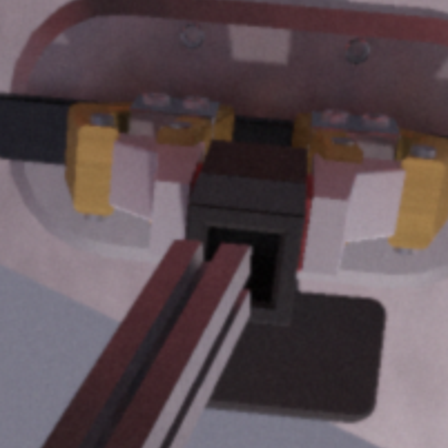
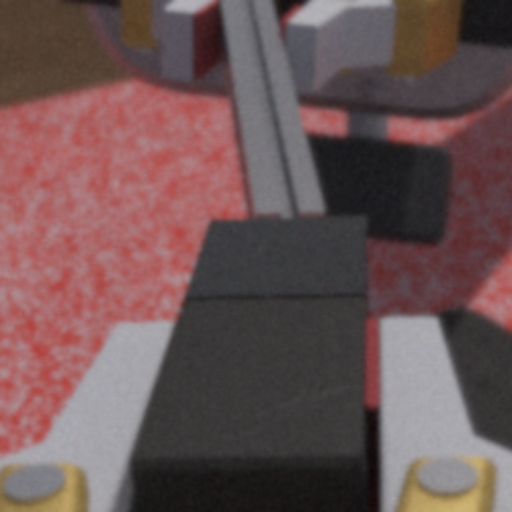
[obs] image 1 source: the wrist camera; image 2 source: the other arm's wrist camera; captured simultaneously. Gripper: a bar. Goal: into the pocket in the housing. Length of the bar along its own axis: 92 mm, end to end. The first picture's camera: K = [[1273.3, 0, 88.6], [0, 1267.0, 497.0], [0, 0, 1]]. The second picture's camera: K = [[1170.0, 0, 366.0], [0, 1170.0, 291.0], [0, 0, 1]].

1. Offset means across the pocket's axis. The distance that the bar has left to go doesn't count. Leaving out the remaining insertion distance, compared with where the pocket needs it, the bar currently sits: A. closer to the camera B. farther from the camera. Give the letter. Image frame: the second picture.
B

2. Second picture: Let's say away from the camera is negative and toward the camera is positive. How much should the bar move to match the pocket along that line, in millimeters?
+8.2 mm

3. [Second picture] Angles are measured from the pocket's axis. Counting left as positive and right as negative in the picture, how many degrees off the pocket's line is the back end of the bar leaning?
11°

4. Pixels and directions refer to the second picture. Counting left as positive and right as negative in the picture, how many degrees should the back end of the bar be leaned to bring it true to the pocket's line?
-11°

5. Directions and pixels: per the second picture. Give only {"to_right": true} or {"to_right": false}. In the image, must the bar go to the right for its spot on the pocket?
{"to_right": true}

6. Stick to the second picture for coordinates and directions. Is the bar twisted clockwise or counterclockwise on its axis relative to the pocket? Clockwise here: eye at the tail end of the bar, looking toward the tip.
counterclockwise

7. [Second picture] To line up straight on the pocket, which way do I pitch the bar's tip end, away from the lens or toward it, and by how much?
Toward the lens, 9°

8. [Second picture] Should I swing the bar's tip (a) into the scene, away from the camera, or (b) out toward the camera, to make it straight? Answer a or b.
b

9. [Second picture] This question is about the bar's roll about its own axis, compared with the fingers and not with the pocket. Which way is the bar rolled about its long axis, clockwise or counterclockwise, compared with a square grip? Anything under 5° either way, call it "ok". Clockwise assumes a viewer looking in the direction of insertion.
ok

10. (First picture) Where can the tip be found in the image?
(212, 277)

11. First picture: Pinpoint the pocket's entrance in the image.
(239, 266)

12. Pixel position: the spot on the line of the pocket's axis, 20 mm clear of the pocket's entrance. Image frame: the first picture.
(232, 306)

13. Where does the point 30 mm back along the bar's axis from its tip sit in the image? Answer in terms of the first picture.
(144, 397)

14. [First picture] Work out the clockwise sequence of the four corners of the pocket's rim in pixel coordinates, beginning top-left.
(207, 227), (280, 235), (271, 304), (200, 296)

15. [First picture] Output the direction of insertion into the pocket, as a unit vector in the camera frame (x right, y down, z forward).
[0.16, -0.45, 0.88]

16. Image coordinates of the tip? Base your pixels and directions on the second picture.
(289, 241)

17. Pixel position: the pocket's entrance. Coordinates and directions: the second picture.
(292, 287)

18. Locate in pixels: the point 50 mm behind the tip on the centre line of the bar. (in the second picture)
(258, 87)

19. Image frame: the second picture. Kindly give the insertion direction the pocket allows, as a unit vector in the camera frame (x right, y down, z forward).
[-0.01, 0.43, -0.90]

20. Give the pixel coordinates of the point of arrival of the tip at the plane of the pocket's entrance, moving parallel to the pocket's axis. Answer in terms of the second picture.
(271, 346)

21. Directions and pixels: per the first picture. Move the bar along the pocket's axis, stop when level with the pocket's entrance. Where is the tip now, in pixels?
(227, 214)

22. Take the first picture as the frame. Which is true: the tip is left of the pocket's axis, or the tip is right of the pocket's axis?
left

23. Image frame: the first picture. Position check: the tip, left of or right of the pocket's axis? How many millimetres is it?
left, 3.5 mm
